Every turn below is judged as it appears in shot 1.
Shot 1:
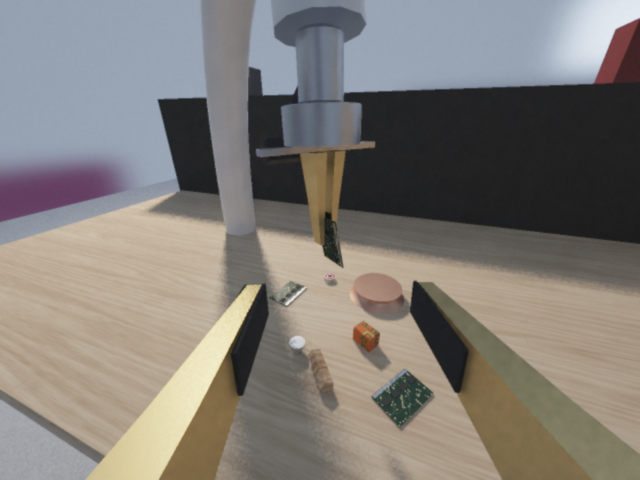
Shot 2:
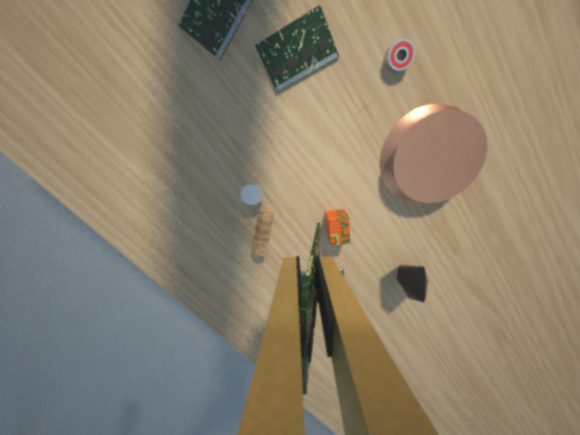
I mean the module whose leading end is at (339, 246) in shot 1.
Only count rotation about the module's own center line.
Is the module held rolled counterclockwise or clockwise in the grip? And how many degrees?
11 deg counterclockwise
